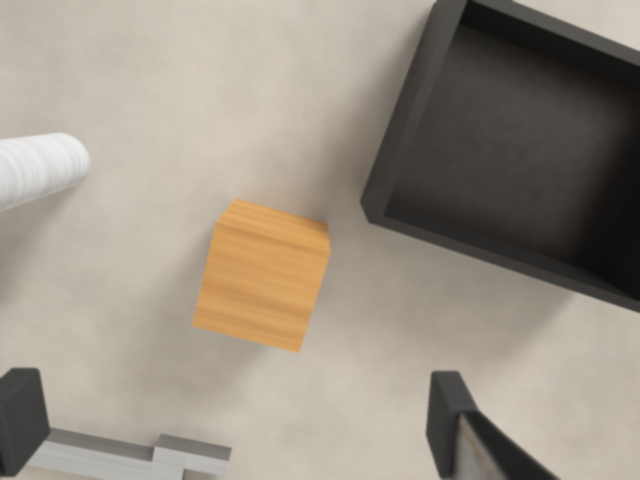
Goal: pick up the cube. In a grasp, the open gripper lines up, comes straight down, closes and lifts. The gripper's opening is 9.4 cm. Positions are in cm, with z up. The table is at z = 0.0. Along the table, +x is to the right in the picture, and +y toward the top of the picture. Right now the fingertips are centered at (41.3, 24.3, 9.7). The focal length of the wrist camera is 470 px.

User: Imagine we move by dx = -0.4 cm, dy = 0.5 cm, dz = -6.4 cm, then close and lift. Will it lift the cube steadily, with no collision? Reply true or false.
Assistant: true
